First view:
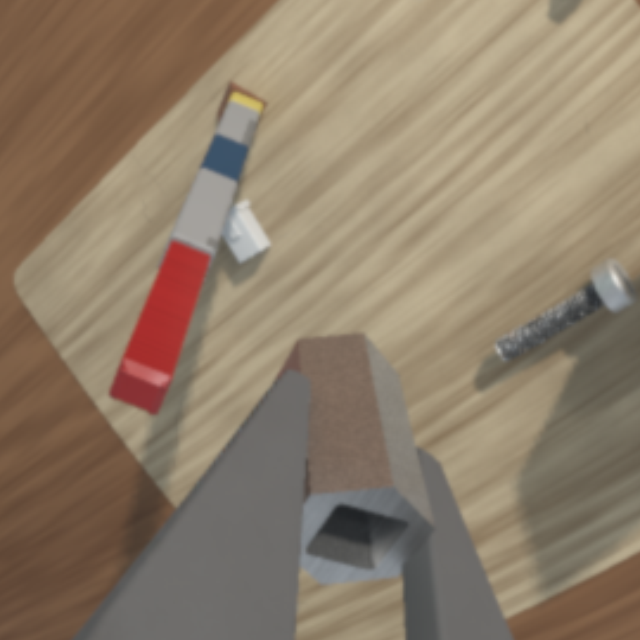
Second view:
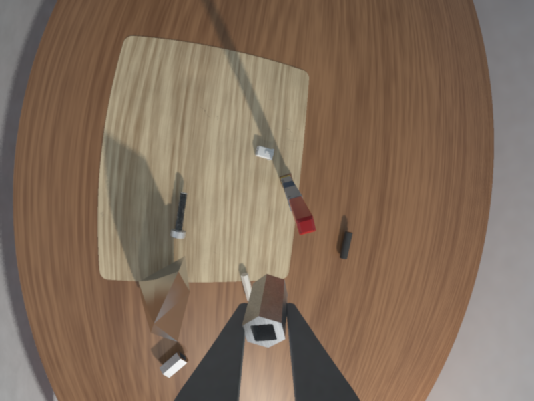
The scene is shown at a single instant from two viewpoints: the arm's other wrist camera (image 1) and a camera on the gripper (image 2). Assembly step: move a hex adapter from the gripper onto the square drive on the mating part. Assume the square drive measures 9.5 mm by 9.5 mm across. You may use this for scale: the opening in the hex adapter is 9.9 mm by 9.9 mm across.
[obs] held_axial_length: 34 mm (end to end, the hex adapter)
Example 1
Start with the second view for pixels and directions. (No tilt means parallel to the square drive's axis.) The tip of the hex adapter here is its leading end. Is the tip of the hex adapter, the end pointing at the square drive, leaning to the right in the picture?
Yes
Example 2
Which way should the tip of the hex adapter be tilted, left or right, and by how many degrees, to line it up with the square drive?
Left, 6 degrees
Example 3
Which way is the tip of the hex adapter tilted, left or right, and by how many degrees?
Right, 6 degrees
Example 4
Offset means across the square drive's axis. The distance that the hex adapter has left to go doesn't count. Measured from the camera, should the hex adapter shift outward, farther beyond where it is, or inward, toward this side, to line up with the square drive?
Inward
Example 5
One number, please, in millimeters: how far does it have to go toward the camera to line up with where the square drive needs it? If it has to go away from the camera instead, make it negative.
+27.2 mm
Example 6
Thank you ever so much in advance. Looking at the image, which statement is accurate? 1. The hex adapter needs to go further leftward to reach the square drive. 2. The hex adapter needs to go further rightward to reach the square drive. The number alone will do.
2
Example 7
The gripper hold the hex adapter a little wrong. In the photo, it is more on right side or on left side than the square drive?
Left side
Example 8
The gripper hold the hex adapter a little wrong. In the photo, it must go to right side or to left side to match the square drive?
Right side
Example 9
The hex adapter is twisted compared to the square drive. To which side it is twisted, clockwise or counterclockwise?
Clockwise
